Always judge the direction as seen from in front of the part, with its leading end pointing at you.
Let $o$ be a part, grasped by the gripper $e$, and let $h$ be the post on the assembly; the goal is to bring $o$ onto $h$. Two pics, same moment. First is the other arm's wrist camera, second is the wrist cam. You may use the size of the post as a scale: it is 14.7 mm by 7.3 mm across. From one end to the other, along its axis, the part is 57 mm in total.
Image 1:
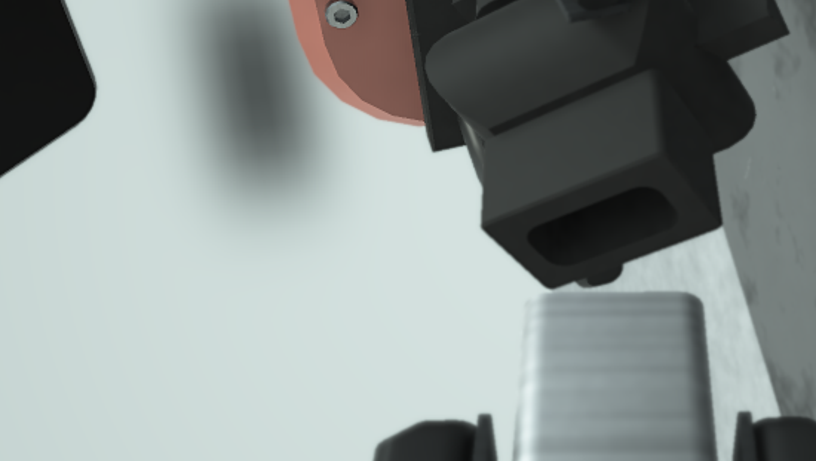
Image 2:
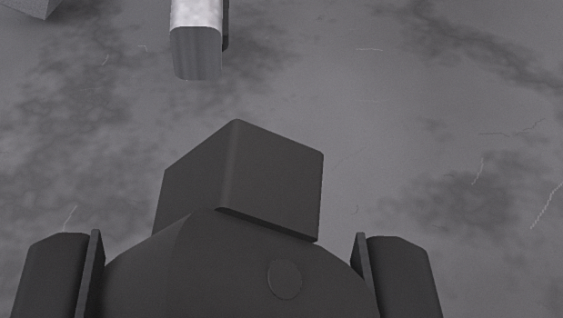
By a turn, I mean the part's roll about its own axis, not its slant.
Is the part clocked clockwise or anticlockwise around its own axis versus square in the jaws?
Anticlockwise
